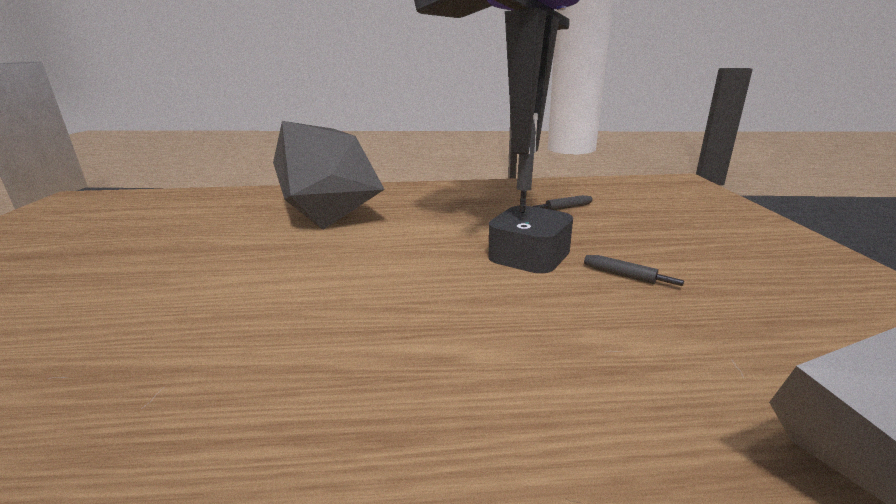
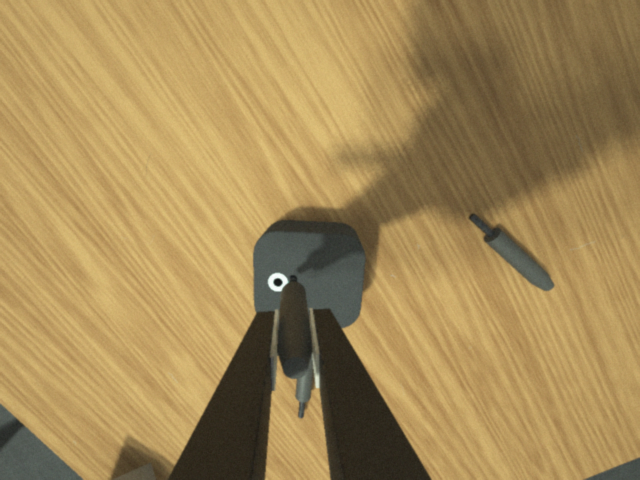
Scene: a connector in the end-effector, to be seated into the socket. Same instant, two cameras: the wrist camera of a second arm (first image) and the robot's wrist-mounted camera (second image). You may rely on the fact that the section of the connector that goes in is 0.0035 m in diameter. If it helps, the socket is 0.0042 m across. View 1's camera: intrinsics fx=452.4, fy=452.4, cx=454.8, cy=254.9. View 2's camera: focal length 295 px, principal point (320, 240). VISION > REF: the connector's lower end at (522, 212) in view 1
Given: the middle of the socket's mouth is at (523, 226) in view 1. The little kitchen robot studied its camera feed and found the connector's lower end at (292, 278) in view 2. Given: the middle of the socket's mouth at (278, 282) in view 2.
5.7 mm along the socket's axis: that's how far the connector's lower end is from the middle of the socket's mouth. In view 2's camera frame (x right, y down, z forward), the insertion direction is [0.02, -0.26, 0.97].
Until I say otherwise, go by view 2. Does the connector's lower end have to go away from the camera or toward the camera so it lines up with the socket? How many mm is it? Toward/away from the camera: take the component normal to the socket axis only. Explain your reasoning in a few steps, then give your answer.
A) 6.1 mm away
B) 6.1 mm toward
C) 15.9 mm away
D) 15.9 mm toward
View 2: tip at (292, 278), socket at (278, 282)
View 1: tip at (522, 212), socket at (523, 226)
Let g be the gap along the axis, d the offset away from view 2's camera, and s the offset to the right in view 2
s ≈ 5.3 mm
In view 2 it looks -3.4 mm out along the axis: 0.42 g + 0.91 d - 0.05 s = -3.4
In view 1 it looks 8.2 mm out along the axis: 0.93 g - 0.23 d + 0.28 s = 8.2
Solving: g = 5.7 mm, d = -6.1 mm
So: A
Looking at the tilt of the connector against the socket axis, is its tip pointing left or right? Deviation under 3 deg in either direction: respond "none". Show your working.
Tip at (292, 278)
50 mm back along its center line: (295, 356)
If it were straight, that would be at (270, 361)
The difference has a component of 21.9 px right
At about 4.28 px/mm, that's 21.9 / 4.28 = 5.1 mm
Its tail end leans asin(5.1 / 50) = 6° that way, so its tip points left
So: left
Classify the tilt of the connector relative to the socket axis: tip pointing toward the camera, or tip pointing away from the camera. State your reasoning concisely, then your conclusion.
Tip at (292, 278)
50 mm back along its center line: (295, 356)
If it were straight, that would be at (270, 361)
The difference has a component of 10.3 px toward the camera
At about 3.69 px/mm, that's 10.3 / 3.69 = 2.8 mm
Its tail end leans asin(2.8 / 50) = 3° that way, so its tip points away from the camera
So: away
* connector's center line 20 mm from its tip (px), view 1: (524, 179)
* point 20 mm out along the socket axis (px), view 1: (525, 193)
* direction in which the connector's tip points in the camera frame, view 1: [-0.03, 0.95, 0.32]
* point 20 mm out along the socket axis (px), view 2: (269, 304)
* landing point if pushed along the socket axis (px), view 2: (294, 273)
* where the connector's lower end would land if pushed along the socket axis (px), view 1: (521, 221)
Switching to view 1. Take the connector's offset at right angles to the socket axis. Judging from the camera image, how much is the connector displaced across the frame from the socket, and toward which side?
1.5 mm toward the left
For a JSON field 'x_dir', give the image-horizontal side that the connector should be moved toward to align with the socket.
right
